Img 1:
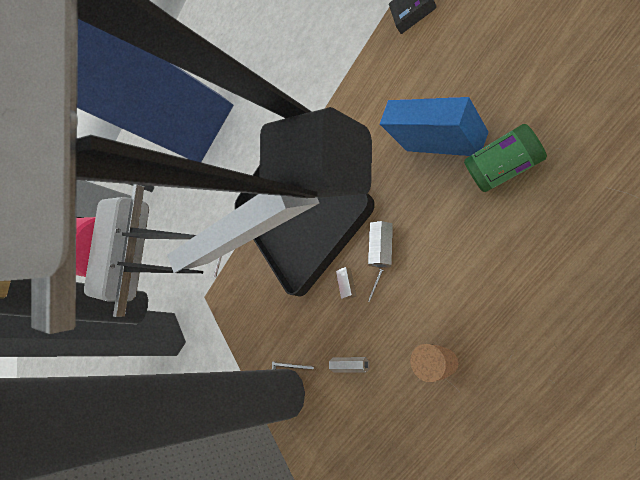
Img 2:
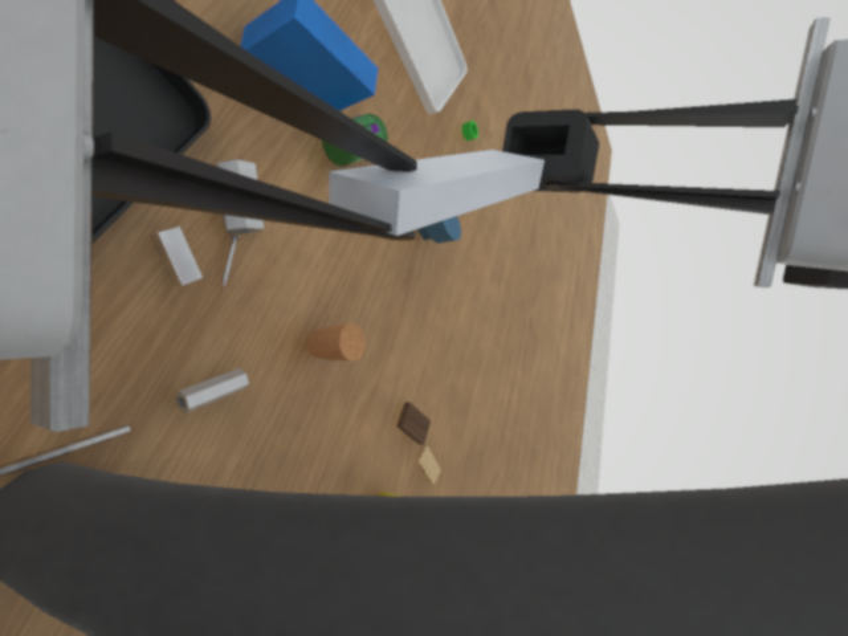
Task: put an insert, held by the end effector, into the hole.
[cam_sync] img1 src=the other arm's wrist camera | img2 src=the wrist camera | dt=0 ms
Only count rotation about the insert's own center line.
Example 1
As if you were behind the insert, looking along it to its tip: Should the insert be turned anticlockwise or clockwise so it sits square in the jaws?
Anticlockwise
